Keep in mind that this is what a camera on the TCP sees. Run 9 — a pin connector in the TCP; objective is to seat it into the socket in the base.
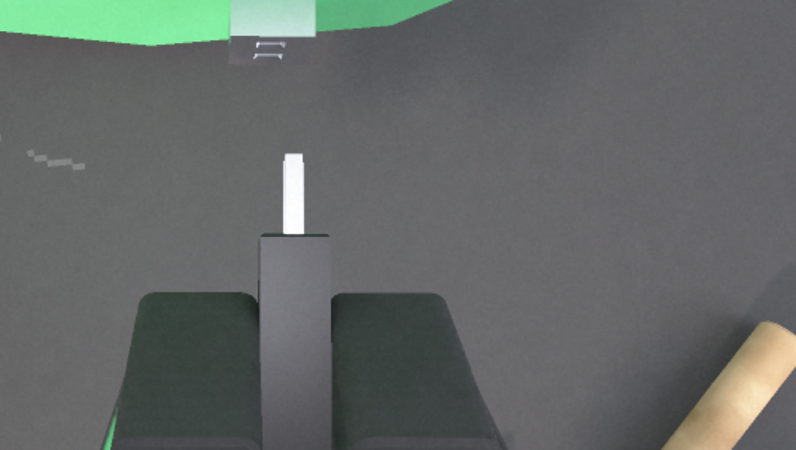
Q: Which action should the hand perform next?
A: Shift the pin connector 2.2 mm left and 4.1 mm away from the camera. Then guide it straight in.
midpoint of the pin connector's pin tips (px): [292, 158]
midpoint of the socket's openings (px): [269, 51]
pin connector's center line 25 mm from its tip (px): [292, 436]
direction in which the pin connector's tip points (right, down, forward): [0.00, -1.00, 0.07]
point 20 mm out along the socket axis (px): [269, 260]
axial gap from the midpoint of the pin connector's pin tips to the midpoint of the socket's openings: 10.8 mm
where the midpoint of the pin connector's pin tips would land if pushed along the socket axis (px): [292, 41]
